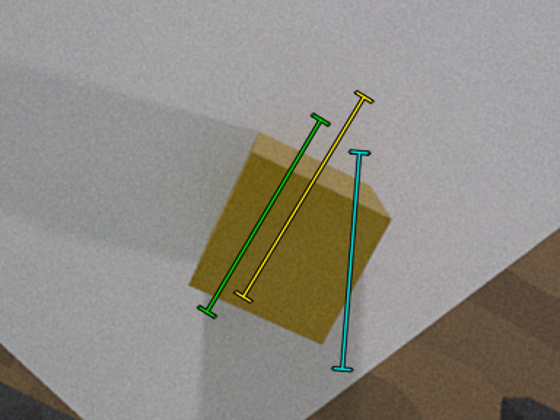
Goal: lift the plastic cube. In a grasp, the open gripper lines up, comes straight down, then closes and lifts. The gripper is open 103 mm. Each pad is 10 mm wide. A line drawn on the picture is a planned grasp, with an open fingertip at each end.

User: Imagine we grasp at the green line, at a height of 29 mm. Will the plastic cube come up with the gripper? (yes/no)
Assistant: yes
